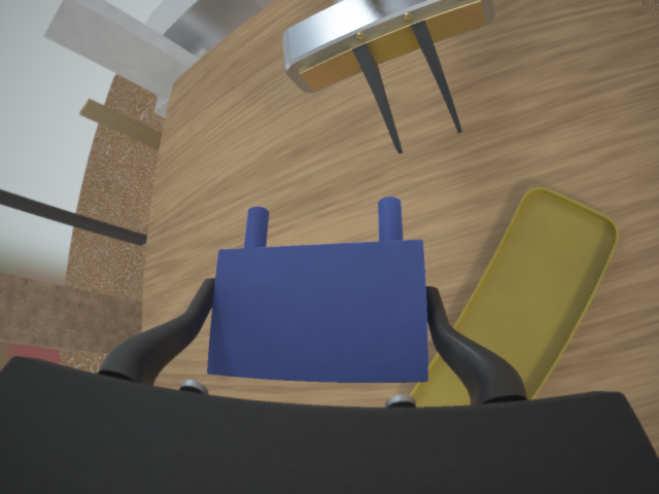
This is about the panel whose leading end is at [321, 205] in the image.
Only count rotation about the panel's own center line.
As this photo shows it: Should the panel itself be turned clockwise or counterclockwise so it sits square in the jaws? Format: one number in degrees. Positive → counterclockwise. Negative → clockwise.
-10
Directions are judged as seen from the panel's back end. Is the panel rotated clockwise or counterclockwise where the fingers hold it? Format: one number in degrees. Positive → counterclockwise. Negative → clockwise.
10
